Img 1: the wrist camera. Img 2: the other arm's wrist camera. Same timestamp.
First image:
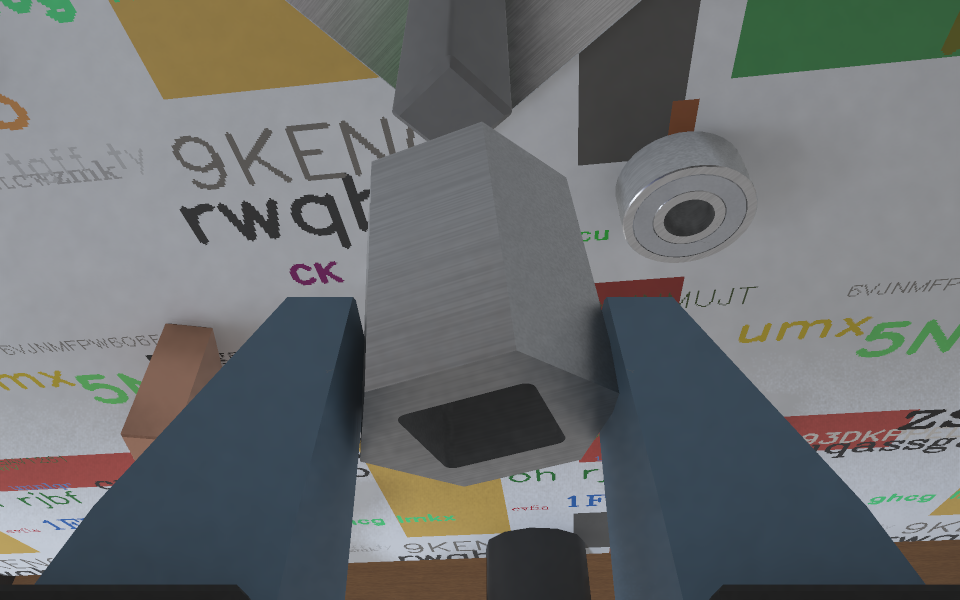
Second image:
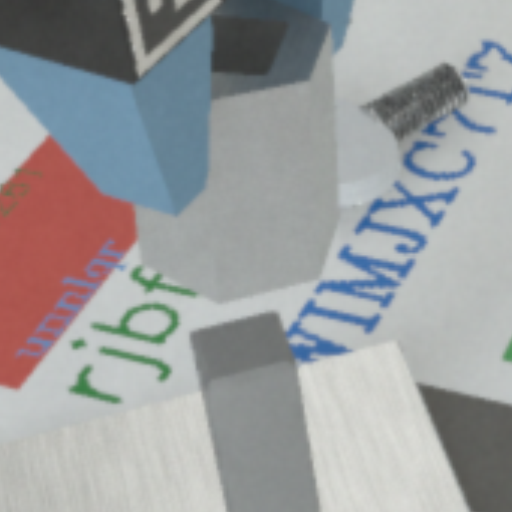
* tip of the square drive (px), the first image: (451, 115)
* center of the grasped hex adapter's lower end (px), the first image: (462, 210)
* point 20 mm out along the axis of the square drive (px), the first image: (447, 210)
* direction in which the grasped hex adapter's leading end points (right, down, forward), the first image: [-0.09, -0.78, 0.62]
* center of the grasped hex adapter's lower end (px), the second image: (242, 242)
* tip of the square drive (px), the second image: (241, 344)
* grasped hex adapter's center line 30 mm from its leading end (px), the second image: (226, 48)
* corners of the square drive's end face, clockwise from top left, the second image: (195, 329), (271, 310), (288, 360), (210, 380)
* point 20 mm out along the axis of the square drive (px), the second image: (220, 234)
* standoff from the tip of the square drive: 18 mm
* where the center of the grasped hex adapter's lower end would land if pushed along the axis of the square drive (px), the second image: (260, 340)
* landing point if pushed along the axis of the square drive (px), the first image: (464, 126)

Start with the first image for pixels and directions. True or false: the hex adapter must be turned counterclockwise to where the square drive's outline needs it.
True

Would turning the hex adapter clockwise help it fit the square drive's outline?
No.

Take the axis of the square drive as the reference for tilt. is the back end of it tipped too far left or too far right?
right

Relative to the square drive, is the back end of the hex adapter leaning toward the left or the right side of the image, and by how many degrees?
Toward the right side, 5 degrees

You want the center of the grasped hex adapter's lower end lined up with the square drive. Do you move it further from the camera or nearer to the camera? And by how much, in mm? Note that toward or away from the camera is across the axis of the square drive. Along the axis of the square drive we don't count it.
nearer, 2 mm

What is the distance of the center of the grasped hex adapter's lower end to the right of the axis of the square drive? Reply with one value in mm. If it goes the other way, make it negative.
+2

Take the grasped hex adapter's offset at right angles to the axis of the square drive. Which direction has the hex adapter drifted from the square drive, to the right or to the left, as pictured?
It has drifted to the right.

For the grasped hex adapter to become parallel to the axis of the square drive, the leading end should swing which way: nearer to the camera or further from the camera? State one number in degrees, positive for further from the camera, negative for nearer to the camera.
+1

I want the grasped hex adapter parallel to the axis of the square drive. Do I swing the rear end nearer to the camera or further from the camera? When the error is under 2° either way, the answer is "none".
none
